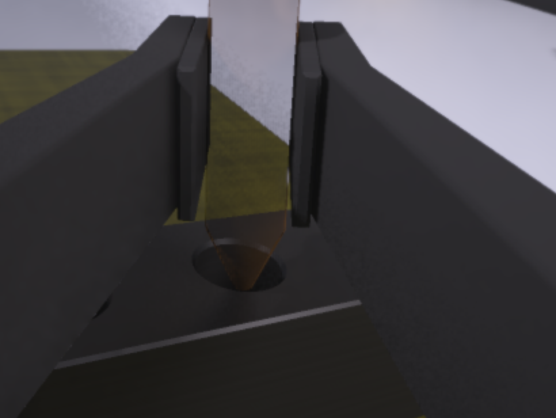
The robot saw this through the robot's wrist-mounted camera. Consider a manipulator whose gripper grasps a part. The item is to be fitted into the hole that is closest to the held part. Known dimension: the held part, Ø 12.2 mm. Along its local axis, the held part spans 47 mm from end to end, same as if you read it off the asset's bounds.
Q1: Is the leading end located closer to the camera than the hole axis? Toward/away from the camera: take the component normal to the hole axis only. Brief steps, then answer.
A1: Leading end at [242, 284], hole at [239, 263]
Gap along the axis ≈ 0.3 mm
Pushed straight in, it lands at [242, 286]
Its miss has a component of 22.1 px closer to the camera
Scale that way ≈ 3.44 px/mm
Offset = 22.1 / 3.44 = 6.4 mm
Answer: Yes
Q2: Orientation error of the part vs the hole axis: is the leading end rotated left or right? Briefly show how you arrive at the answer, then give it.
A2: Leading end at [242, 284]
30 mm back along its center line: [249, 107]
If it were straight, that would be at [270, 103]
The difference has a component of 19.7 px left
At about 7.04 px/mm, that's 19.7 / 7.04 = 2.8 mm
Its top leans asin(2.8 / 30) = 5° that way, so its leading end points right
Answer: Right
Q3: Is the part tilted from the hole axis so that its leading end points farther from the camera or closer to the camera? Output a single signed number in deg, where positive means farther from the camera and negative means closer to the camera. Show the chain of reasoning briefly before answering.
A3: If it were straight, the part would be seen about 57° from end-on
It's seen about 53° from end-on
Its top leans 57 - 53 = 4° closer to the camera, so its leading end points farther from the camera
Answer: 4
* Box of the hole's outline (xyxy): [195, 240, 282, 289]
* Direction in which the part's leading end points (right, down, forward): [-0.02, 0.94, 0.35]
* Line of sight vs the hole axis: 59 degrees
